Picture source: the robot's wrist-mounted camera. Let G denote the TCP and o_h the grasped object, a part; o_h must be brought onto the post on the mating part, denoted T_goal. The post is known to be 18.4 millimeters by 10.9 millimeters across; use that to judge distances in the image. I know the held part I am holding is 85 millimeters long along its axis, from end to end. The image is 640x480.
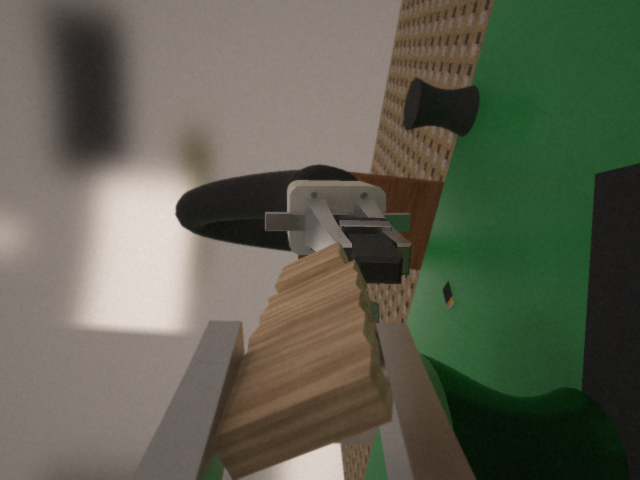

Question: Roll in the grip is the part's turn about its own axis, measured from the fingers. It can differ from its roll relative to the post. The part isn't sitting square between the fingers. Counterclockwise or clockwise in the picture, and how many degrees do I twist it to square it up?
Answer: Clockwise, 27°
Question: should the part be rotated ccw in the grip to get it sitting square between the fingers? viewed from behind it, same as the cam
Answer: no
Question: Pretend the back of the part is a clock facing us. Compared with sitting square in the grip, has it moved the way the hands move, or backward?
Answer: It has moved backward, 27°.
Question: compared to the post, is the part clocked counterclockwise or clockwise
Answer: counterclockwise
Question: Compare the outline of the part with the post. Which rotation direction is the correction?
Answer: Clockwise
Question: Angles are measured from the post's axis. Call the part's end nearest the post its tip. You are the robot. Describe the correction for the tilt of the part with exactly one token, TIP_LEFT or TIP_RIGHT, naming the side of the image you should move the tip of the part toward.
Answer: TIP_LEFT
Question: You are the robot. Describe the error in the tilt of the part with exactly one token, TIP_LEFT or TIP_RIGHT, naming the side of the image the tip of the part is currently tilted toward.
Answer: TIP_RIGHT
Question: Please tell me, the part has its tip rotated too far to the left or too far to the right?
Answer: Too far to the right.
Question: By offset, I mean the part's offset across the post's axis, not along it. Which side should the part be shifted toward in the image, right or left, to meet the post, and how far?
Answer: Right, 21.8 mm
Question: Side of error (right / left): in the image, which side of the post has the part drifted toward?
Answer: Left
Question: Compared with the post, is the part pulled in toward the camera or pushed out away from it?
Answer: Pulled in
